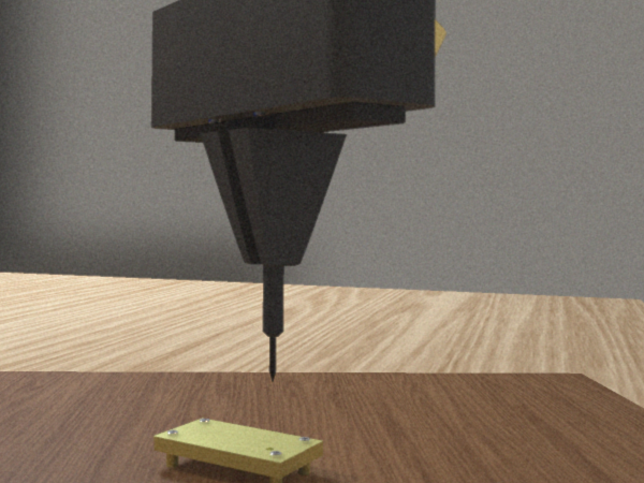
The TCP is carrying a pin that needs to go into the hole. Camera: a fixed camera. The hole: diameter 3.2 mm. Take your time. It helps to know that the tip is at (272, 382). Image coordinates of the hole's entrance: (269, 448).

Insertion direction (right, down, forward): [-0.01, 1.00, -0.02]
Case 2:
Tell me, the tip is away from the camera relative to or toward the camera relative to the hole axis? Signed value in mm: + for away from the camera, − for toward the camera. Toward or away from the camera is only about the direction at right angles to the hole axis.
+2.6
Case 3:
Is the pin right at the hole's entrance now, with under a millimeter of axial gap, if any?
No
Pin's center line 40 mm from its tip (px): (273, 281)
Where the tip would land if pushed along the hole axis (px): (272, 446)
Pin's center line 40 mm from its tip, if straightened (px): (273, 281)
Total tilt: 0°
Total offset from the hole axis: 2.7 mm
